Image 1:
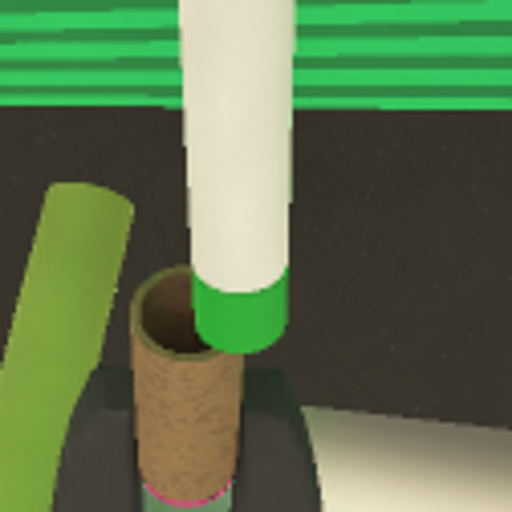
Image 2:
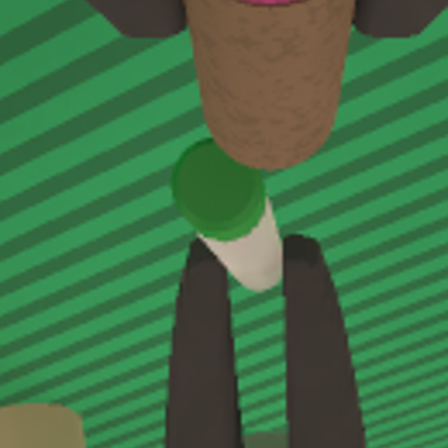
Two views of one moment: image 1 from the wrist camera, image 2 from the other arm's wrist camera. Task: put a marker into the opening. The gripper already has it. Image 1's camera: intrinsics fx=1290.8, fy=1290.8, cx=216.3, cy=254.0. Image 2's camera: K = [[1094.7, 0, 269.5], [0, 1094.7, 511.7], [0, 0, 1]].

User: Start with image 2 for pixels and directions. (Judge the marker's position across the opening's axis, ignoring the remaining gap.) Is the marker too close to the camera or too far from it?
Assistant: Too close
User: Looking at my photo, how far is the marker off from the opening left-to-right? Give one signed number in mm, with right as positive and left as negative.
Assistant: -7.2 mm
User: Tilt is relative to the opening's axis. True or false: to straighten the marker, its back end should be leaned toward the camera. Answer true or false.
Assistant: true
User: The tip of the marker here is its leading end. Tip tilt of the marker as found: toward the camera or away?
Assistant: As found, the tip is tilted 7° toward the camera.
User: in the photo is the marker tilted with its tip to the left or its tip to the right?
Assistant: left
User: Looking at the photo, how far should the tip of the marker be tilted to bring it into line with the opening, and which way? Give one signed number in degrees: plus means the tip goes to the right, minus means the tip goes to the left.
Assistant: 3°
